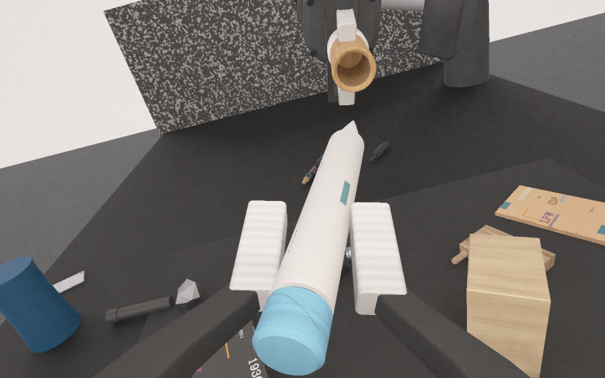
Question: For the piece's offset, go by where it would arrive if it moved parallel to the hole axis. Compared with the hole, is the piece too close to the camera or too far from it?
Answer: Too far
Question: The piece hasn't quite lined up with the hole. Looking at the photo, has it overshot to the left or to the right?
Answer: It has overshot to the left.
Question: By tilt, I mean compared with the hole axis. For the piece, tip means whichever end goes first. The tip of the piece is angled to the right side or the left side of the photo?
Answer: It is angled to the right side.
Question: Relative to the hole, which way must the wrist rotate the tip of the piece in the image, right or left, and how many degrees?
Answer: Left, 10.0 degrees
